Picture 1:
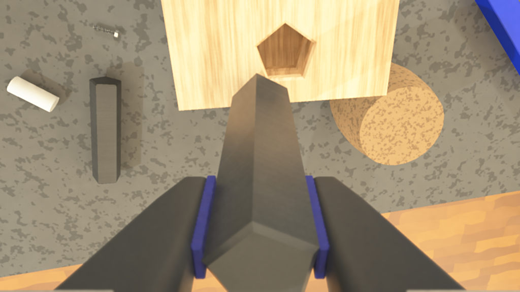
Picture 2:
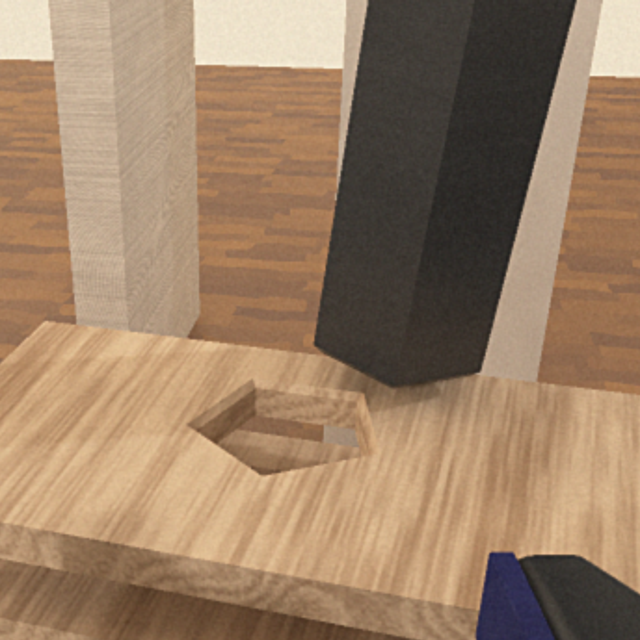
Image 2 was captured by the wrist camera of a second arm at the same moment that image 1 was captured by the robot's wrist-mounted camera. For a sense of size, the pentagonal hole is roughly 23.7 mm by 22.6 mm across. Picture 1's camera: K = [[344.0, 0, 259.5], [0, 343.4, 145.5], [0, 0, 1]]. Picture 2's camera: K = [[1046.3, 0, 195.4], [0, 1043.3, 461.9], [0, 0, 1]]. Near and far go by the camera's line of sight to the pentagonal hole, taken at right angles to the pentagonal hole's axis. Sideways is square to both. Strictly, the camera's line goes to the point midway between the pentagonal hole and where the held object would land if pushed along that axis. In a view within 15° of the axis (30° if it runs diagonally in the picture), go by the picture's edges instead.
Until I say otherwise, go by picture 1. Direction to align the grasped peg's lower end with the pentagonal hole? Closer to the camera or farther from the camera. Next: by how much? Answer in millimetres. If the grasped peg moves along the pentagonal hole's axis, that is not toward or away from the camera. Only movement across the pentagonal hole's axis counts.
12 mm closer
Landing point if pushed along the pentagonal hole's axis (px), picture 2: (393, 375)
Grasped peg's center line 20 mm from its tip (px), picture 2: (423, 219)
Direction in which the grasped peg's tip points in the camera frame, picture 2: [-0.08, 0.84, 0.54]
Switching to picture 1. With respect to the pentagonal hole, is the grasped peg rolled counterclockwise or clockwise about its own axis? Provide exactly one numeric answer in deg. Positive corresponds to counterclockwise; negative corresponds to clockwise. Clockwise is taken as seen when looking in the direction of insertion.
+6.9
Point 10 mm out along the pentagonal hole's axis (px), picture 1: (290, 60)
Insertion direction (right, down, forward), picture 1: [-0.10, -0.46, 0.88]
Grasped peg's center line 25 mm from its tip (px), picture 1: (261, 125)
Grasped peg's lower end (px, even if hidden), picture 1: (261, 99)
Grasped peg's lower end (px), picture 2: (395, 354)
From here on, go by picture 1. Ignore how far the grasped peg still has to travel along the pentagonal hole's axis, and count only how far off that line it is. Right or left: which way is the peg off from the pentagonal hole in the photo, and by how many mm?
Left, 17 mm
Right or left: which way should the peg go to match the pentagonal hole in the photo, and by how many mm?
Right, 17 mm
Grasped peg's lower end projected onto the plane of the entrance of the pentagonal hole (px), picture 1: (260, 96)
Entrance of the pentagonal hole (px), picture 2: (288, 422)
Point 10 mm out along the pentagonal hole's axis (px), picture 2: (290, 355)
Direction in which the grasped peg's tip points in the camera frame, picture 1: [0.00, -0.49, 0.87]
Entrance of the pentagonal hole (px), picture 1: (285, 54)
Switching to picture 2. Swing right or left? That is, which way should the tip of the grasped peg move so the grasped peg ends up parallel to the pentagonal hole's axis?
Right
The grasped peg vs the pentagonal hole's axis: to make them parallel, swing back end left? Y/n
Yes
